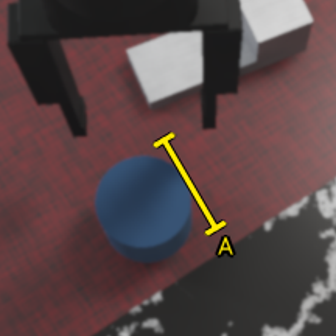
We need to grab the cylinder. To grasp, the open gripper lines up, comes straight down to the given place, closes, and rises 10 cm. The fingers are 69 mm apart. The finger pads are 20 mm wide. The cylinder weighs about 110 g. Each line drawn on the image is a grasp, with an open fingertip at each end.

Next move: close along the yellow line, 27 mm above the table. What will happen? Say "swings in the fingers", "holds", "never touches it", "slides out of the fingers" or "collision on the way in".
slides out of the fingers
